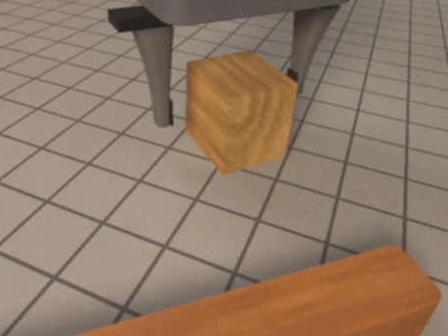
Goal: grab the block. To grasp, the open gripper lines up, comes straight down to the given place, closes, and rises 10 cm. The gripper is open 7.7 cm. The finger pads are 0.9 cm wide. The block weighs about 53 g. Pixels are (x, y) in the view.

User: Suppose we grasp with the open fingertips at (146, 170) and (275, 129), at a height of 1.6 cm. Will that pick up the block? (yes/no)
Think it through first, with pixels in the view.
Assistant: Way in: a finger hits the block at (278, 78).
Answer: no
